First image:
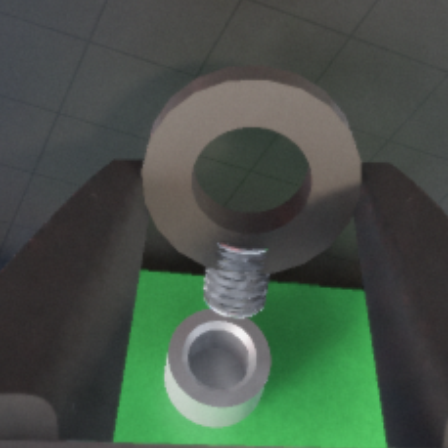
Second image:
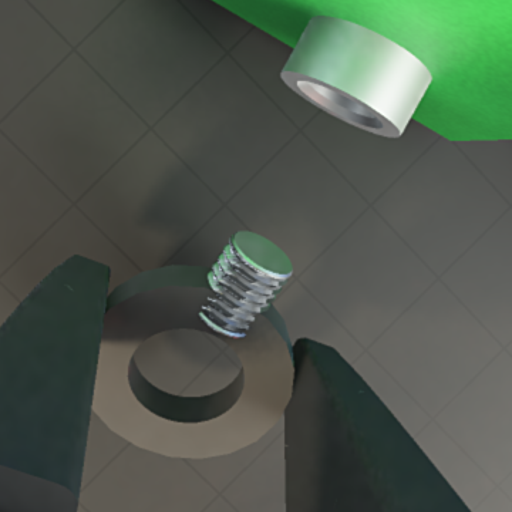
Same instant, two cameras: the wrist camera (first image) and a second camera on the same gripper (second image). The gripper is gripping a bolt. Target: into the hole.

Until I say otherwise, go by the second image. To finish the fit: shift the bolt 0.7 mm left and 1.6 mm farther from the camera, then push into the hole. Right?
No. Tilt the bolt's tail end 5° right and 23° closer to the camera, pivoting on its tip. Then make that move, and slide it straight in.
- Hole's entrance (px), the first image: [219, 355]
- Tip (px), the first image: [234, 298]
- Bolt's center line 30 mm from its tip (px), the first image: [257, 122]
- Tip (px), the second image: [263, 252]
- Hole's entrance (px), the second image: [339, 105]
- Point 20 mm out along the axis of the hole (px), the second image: [268, 232]
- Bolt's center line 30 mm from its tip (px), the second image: [162, 400]
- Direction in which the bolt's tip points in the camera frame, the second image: [0.46, -0.77, -0.43]
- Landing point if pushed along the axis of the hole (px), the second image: [345, 105]
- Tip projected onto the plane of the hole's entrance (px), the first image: [217, 364]
